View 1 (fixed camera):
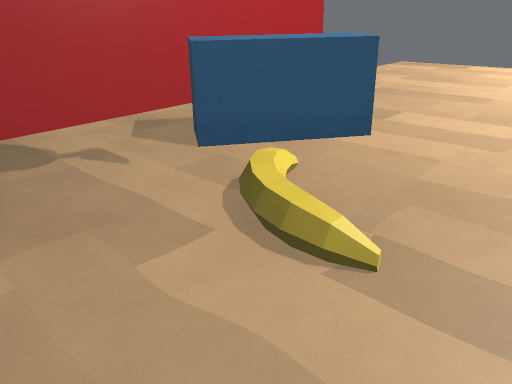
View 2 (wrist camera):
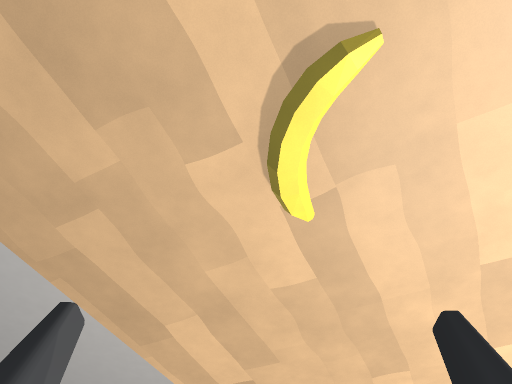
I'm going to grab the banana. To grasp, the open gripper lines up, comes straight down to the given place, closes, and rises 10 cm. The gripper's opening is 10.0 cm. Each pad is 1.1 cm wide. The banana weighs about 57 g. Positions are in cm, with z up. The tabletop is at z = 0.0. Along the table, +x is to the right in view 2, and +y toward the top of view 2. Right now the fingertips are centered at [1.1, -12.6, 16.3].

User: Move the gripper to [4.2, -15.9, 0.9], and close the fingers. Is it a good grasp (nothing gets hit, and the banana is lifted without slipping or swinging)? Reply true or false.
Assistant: true

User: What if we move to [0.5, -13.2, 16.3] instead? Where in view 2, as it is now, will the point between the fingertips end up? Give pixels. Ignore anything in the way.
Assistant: [235, 328]

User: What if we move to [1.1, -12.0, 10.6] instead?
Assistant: [260, 184]

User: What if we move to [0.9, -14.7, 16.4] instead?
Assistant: [250, 358]
